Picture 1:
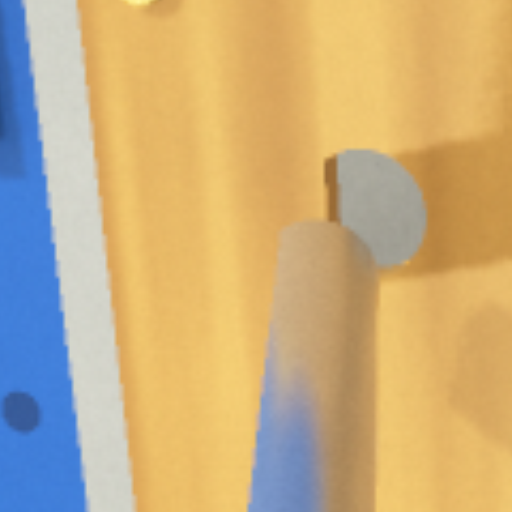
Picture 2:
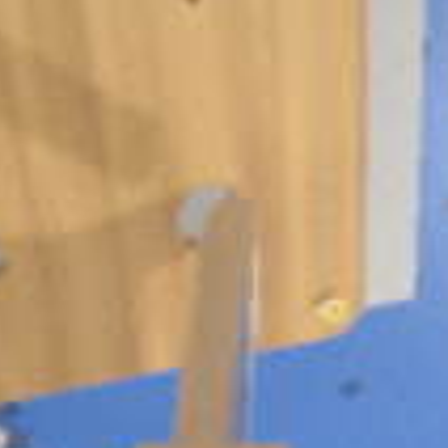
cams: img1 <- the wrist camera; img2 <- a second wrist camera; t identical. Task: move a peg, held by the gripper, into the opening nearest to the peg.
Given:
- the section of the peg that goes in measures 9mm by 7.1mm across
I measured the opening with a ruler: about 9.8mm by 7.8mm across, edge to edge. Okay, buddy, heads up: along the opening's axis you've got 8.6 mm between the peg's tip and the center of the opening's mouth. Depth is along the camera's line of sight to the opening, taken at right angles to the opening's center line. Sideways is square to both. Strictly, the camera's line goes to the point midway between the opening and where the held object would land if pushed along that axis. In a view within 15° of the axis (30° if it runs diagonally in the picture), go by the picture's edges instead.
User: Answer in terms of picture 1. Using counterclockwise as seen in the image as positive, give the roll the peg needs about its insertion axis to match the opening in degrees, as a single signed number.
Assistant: 4

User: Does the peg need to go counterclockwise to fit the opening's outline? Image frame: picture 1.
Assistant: Yes
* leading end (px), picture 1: (317, 278)
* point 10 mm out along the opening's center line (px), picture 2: (232, 255)
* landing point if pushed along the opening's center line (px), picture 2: (220, 199)
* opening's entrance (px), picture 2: (214, 218)

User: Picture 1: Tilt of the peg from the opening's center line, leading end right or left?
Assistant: left

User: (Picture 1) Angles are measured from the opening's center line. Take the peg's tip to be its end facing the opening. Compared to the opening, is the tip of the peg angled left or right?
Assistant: Left.
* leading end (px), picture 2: (237, 230)
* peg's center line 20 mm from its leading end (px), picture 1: (308, 399)

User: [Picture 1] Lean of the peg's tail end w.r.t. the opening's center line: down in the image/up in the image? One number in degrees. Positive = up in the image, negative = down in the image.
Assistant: -7
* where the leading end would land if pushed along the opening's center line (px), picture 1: (351, 248)
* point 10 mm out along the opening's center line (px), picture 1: (324, 248)
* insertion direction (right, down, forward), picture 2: [-0.29, -0.64, 0.71]

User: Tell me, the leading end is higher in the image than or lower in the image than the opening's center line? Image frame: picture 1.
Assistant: lower

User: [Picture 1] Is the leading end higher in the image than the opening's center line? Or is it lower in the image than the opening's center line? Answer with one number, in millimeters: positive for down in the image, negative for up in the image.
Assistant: 3
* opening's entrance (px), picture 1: (364, 214)

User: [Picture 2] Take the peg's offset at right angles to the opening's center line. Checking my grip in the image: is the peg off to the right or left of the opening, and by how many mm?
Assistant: Right, 2 mm

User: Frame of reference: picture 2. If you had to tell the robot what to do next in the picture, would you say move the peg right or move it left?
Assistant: I'd say move it left.
